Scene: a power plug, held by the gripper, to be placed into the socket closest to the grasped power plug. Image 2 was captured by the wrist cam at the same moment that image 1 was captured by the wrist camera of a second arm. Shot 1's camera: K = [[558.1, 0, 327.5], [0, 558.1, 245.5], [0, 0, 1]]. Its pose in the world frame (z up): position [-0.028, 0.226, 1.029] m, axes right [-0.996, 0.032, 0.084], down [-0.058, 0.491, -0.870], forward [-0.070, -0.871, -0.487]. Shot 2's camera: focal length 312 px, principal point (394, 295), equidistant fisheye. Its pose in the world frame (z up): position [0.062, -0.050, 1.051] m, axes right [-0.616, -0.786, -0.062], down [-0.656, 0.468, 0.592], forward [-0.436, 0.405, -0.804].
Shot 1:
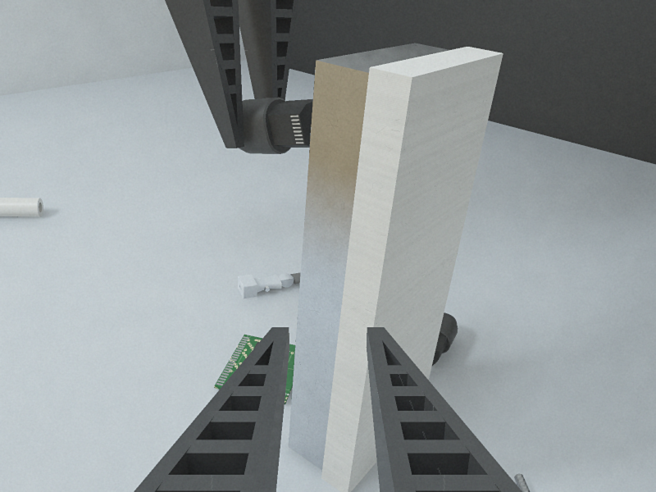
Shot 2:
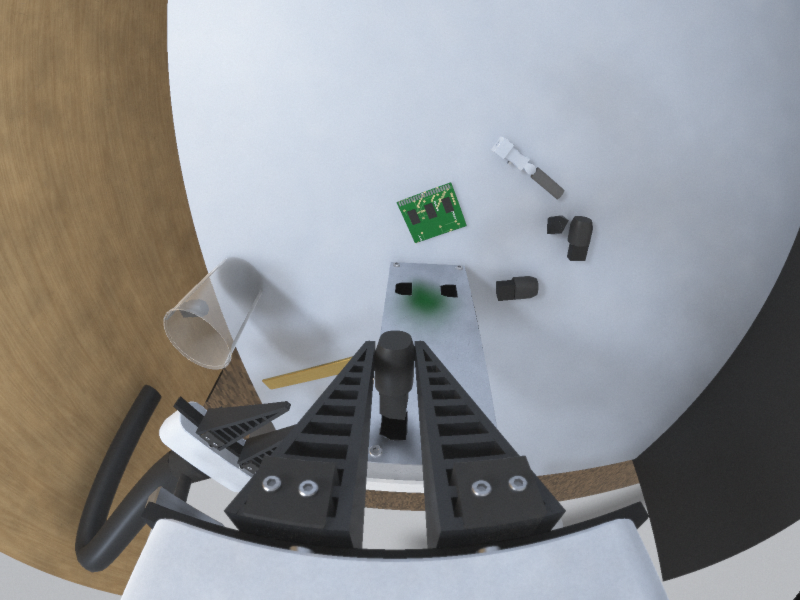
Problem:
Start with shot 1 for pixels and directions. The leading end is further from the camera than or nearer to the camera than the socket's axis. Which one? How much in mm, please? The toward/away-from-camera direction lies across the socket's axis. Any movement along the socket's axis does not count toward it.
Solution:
Further, 1.3 mm
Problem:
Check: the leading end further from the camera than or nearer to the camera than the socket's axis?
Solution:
Further
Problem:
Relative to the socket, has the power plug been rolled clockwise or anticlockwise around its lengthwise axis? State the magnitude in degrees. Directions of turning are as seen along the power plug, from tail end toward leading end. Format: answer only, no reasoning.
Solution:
Clockwise, 4°
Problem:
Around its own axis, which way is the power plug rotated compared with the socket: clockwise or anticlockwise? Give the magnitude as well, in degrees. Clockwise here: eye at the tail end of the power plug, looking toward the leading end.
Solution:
Clockwise, 4°
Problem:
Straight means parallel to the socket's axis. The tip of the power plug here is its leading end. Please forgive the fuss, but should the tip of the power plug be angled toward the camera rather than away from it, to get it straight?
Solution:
No
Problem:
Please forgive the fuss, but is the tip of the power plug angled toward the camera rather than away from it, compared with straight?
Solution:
Yes
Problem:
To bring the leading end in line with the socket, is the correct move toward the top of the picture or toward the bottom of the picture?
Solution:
Up
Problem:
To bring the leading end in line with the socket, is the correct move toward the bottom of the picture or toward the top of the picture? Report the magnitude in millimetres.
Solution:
Up, 4.2 mm
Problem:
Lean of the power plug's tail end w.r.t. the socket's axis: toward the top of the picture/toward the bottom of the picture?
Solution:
Down
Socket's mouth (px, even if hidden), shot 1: (333, 118)
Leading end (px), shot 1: (312, 124)
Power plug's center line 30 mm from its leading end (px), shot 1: (251, 126)
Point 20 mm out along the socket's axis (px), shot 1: (289, 105)
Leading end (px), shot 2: (394, 407)
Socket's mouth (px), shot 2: (393, 424)
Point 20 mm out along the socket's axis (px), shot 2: (394, 402)
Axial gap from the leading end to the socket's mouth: 8.7 mm
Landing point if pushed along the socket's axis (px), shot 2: (393, 417)
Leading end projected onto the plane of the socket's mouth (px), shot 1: (331, 131)
